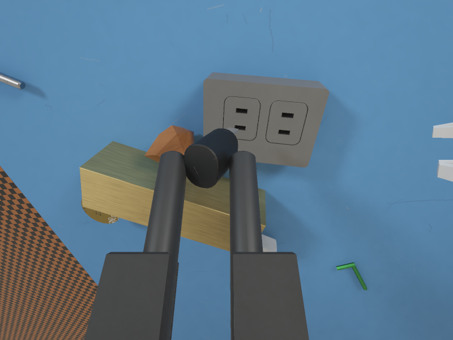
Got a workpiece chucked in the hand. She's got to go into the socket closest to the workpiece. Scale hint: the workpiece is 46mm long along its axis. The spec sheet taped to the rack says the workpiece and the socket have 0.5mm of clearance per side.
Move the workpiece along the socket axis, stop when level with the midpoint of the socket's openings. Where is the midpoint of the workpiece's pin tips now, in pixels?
(236, 125)
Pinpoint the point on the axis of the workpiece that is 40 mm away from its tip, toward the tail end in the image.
(206, 162)
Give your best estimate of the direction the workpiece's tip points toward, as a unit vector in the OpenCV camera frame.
[0.36, -0.41, 0.84]
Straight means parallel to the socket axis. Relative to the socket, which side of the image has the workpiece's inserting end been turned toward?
Right
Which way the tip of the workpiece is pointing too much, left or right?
It points too much to the right.
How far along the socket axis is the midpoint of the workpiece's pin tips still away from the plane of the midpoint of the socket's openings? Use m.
0.0240 m
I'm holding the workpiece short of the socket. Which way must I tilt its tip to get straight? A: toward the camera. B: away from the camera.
A
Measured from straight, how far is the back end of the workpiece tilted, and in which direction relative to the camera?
3°, toward the camera
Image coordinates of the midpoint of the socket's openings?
(240, 119)
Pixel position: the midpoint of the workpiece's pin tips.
(233, 138)
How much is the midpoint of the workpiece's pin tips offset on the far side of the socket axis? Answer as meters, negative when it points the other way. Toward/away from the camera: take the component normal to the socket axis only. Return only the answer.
0.0048
